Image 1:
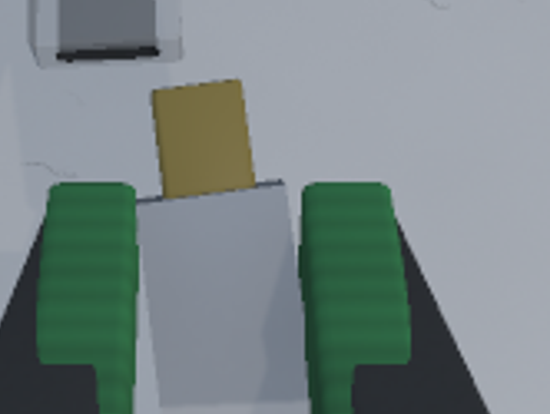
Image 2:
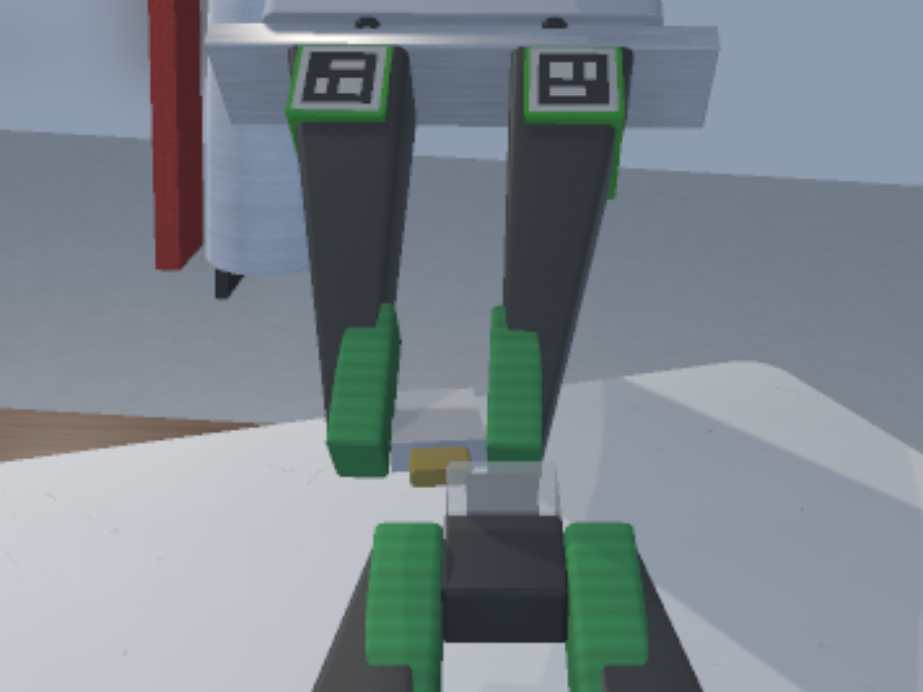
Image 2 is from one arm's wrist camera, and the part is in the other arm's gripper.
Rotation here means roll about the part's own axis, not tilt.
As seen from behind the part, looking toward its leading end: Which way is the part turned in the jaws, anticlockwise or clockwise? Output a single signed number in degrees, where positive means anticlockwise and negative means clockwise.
-2

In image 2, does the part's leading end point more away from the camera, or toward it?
Toward

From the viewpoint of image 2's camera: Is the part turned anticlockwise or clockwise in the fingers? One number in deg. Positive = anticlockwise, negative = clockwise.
2

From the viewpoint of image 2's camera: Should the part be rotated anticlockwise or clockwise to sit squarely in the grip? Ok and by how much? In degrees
Clockwise, 2°
